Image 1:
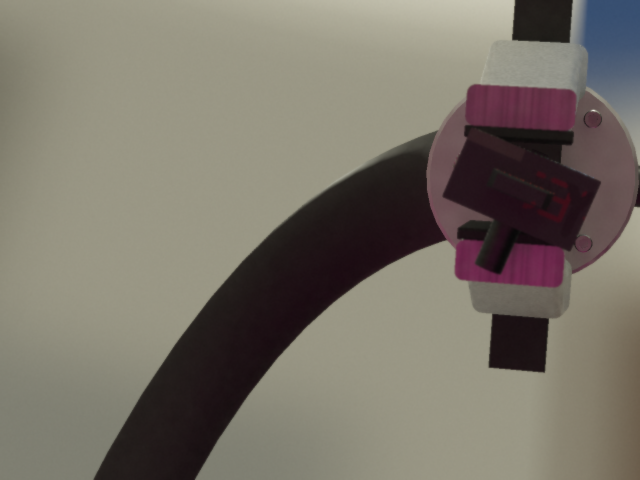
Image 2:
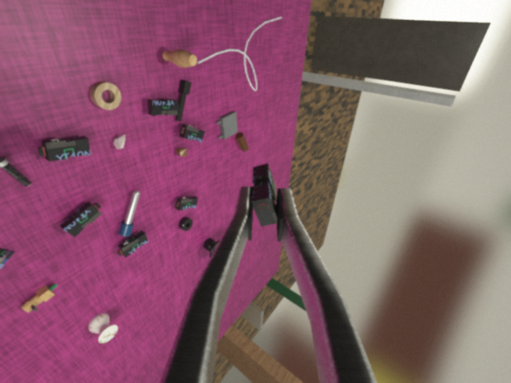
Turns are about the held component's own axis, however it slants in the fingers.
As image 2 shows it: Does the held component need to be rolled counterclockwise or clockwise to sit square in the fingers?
clockwise
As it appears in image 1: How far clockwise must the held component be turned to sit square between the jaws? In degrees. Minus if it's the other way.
-19
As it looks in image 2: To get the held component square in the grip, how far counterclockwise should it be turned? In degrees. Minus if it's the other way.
-19
